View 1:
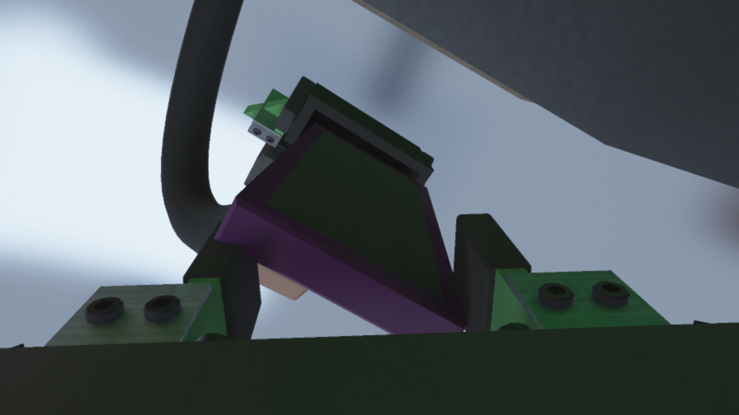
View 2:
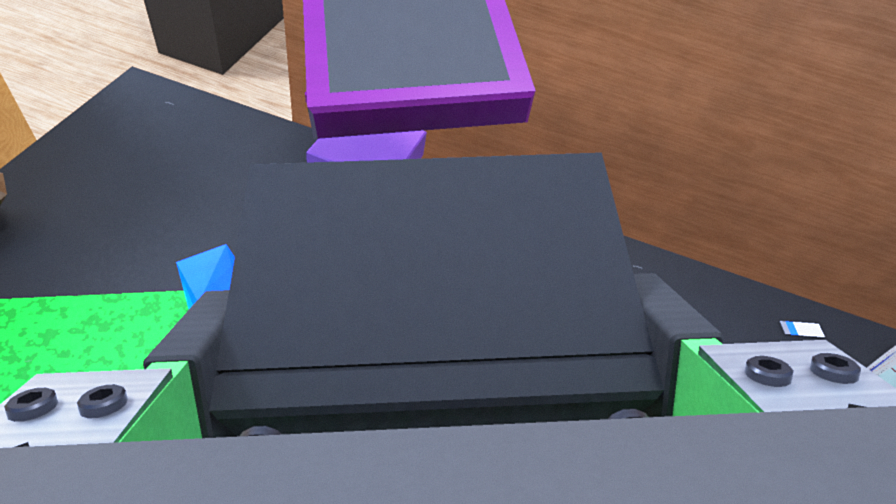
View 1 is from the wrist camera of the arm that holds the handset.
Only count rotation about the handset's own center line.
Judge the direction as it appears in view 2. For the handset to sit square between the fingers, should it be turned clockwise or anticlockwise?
Clockwise

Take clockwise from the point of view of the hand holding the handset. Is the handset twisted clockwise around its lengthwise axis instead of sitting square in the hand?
Yes
